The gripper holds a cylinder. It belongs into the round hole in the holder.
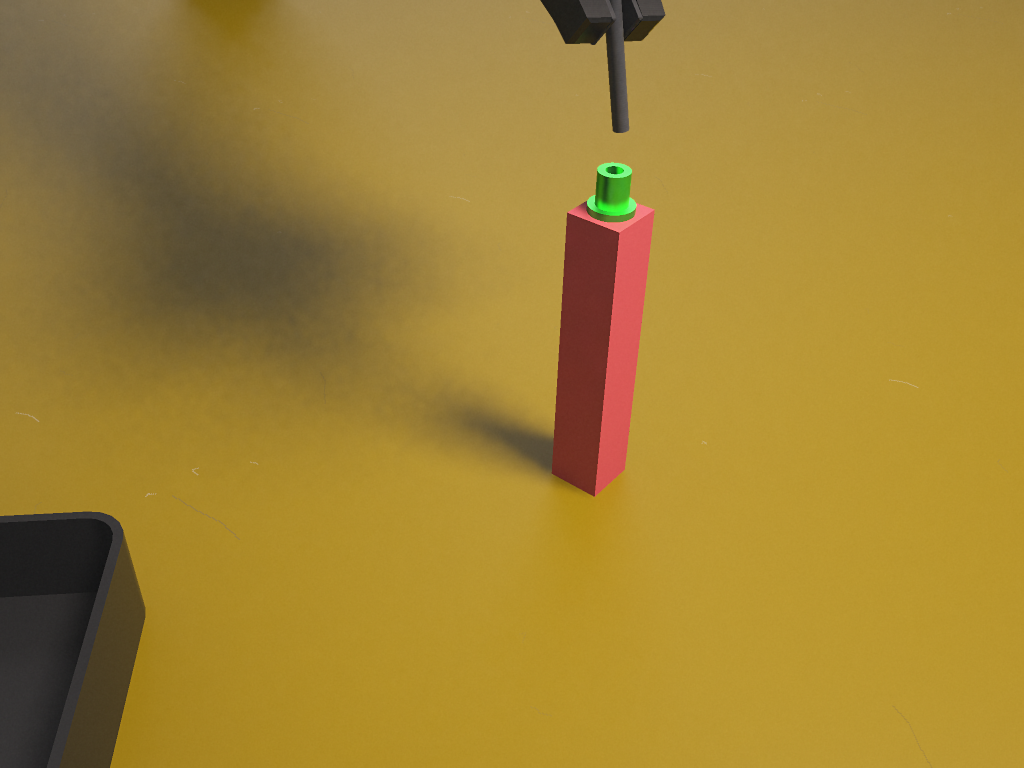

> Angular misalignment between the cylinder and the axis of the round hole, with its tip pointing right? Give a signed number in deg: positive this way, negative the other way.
8
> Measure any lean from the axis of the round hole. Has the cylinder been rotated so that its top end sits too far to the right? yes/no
no
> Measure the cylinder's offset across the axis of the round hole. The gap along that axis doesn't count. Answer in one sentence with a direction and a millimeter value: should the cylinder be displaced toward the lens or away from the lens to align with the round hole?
It should be displaced 2 mm away from the lens.
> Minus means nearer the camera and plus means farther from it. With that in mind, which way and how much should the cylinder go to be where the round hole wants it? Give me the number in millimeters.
+2 mm
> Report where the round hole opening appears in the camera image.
(614, 170)
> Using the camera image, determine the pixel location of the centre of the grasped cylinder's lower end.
(620, 129)
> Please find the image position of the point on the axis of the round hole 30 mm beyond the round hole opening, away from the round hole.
(624, 55)
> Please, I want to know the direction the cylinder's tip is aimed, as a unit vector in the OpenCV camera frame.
[0.13, 0.79, 0.60]
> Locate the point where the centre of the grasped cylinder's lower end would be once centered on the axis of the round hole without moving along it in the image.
(618, 125)
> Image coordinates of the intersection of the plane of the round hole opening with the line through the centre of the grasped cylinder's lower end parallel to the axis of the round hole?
(617, 174)
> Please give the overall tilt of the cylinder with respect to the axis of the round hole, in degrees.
8 deg
